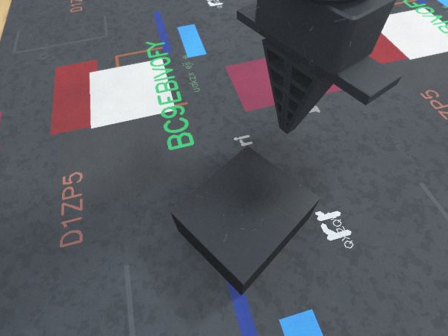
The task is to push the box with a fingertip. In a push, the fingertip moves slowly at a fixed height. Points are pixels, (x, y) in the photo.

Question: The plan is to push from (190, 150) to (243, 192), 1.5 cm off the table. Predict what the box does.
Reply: It slides, and turns clockwise by about 15° (seen from above).
